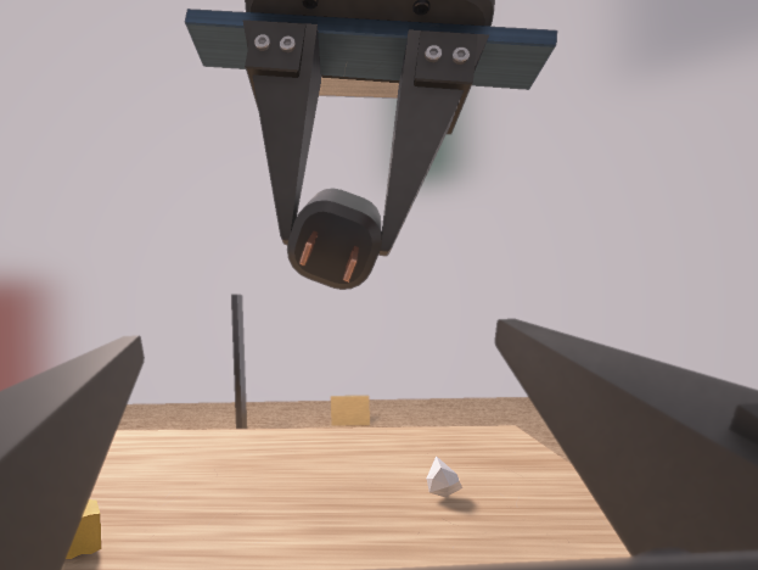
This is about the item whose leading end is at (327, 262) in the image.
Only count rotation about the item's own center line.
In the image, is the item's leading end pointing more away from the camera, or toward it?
toward
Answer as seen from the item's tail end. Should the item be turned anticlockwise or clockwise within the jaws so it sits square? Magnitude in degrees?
clockwise, 14°
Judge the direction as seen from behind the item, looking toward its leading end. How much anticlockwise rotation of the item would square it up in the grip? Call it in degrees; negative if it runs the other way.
-14
